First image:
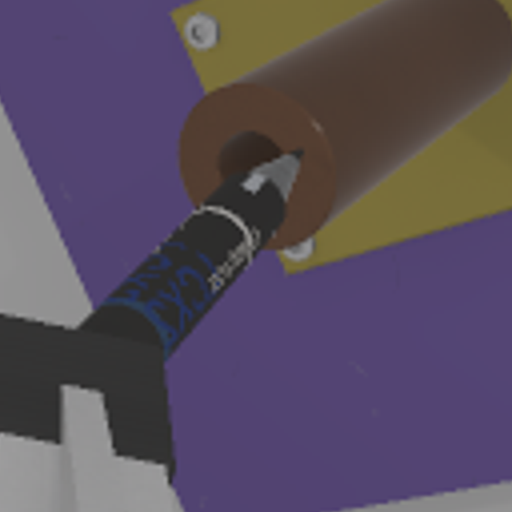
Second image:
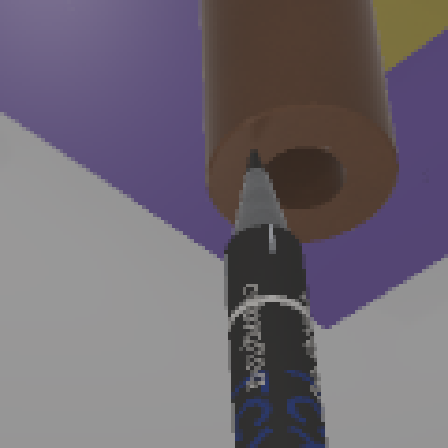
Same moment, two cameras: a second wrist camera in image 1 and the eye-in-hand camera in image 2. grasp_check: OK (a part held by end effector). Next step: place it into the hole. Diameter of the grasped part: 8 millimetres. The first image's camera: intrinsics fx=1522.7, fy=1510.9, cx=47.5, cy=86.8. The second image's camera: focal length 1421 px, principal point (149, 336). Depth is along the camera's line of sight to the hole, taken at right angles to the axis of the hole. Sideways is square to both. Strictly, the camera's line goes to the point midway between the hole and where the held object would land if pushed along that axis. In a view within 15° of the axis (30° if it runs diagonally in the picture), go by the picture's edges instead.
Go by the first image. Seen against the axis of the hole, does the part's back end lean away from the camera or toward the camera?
Toward

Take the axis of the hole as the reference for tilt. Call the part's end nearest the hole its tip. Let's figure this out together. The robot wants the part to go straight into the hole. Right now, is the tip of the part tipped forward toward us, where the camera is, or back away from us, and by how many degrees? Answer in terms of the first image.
Back away from us, 4 degrees.

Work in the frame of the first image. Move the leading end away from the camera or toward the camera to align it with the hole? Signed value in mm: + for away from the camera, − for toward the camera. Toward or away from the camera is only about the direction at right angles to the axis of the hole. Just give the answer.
+7.7

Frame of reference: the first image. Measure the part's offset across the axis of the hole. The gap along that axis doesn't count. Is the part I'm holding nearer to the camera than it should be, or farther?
It's nearer than it should be.
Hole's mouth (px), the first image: (253, 168)
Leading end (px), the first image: (300, 151)
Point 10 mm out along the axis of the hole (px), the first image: (215, 193)
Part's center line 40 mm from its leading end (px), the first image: (173, 289)
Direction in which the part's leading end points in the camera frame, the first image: [0.45, -0.30, 0.84]
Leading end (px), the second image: (253, 152)
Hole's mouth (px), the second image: (302, 179)
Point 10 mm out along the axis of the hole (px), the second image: (308, 243)
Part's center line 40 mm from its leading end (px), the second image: (278, 416)
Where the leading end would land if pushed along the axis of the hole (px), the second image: (253, 144)
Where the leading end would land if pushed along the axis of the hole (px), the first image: (305, 148)
